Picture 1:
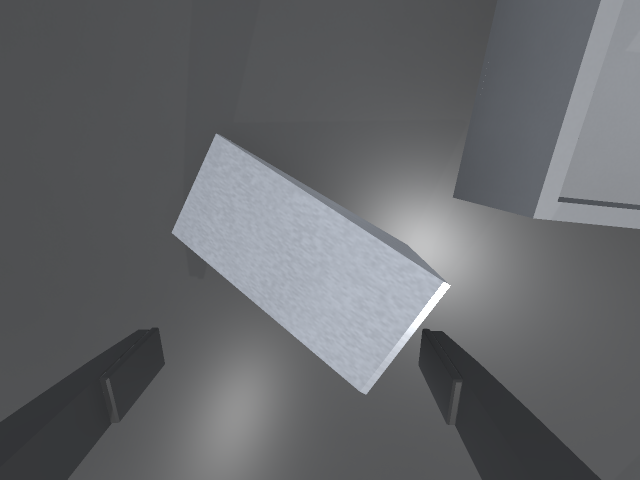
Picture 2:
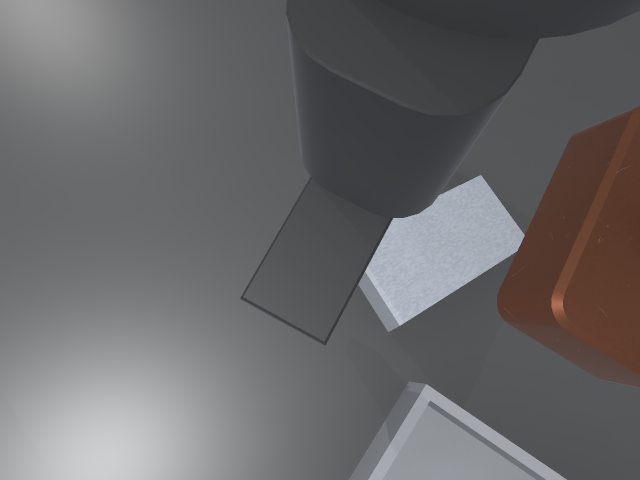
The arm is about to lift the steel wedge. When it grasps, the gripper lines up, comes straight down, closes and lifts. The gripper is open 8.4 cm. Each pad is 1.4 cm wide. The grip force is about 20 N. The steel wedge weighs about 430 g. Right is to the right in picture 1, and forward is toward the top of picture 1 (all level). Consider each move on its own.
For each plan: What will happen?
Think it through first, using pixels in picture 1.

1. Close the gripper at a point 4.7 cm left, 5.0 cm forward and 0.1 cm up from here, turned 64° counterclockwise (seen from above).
Open fingertips: (80, 313) and (162, 32)
Their height above the table: 2.0 cm
Way in: clear.
Between the pads: nothing. They close 4.3 cm to the side of it.
Answer: The fingers miss it, and close on air.

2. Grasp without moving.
Open fingertips: (162, 345) and (419, 346)
Their height above the table: 1.9 cm
Way in: clear.
The fingers overlap it by 1.6 cm from their tips.
They meet a corner or a slope.
That's too steep for friction to hold.
Answer: It slips out as the fingers close.
